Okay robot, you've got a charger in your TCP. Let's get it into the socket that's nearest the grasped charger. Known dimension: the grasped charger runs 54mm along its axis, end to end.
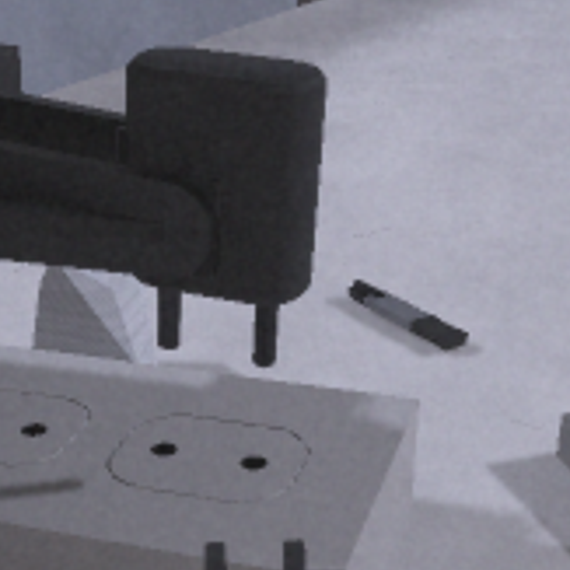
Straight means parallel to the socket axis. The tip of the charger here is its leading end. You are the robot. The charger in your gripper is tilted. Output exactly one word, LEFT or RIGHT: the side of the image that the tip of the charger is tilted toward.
LEFT

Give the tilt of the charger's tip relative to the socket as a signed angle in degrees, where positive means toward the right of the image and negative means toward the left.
-3°

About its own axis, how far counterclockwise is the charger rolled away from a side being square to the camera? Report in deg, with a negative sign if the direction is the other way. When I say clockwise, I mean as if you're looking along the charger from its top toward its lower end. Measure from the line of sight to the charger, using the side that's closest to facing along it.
-18

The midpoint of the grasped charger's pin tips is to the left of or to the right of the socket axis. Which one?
right
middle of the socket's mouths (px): (208, 456)
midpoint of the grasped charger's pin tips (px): (215, 355)
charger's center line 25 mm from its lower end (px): (220, 229)
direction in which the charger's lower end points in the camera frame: [-0.04, 0.83, 0.55]
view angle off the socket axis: 60 degrees
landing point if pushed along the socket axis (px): (218, 456)
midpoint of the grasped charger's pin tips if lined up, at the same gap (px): (205, 354)
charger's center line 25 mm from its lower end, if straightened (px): (212, 228)
